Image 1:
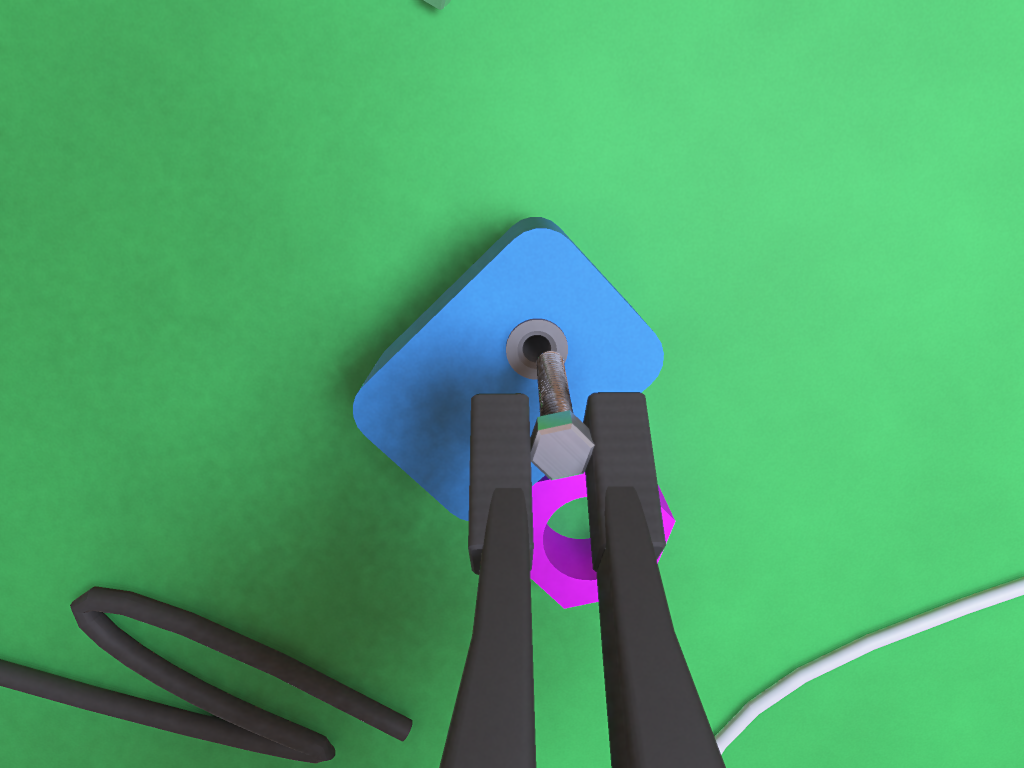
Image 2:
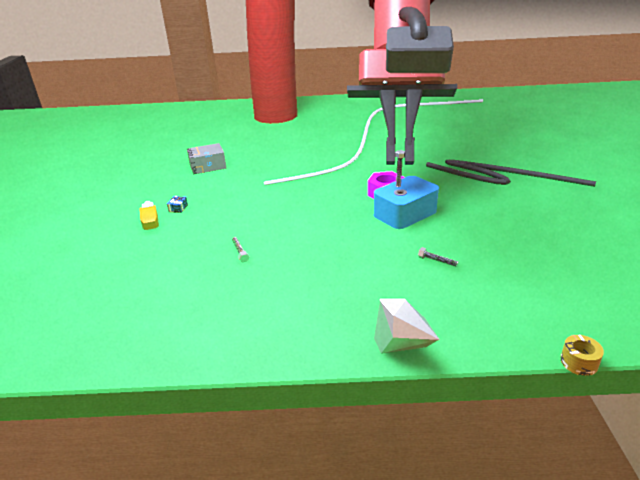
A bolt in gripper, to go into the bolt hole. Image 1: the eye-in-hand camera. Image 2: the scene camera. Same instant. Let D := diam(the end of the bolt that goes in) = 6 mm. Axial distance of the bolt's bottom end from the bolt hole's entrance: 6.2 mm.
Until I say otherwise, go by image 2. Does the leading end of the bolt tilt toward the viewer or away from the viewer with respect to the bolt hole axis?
toward
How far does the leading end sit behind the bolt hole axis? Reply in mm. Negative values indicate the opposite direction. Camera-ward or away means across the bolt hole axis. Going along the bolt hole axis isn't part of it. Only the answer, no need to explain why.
1.1
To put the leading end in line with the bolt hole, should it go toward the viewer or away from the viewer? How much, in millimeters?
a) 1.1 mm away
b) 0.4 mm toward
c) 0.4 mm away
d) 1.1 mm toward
d
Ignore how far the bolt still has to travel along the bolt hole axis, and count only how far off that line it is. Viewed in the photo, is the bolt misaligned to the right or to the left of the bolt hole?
Left
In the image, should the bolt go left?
No
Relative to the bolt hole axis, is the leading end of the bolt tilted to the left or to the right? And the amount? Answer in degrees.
0.6° left
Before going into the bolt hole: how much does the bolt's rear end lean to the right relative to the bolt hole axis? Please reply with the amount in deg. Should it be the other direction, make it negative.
0.6
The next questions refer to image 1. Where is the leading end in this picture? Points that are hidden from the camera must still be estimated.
[550, 363]
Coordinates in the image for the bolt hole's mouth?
[537, 350]
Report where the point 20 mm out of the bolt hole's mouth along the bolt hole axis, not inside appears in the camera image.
[541, 378]
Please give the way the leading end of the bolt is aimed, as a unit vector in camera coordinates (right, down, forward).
[0.01, -0.40, 0.92]
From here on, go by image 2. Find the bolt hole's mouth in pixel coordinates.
[400, 192]
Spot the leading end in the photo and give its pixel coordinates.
[398, 186]
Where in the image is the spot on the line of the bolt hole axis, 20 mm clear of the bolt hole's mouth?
[401, 175]
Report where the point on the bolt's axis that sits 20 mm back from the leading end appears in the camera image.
[399, 168]
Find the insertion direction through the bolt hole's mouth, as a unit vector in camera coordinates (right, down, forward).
[0.04, 0.84, 0.54]
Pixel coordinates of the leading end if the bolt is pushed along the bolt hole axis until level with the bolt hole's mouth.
[398, 191]
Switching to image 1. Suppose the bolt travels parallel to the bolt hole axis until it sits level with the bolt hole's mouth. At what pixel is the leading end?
[548, 355]
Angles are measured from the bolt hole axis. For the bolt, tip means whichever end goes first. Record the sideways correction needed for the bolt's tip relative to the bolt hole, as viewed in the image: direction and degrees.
Left, 1.8°
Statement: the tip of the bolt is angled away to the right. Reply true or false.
true
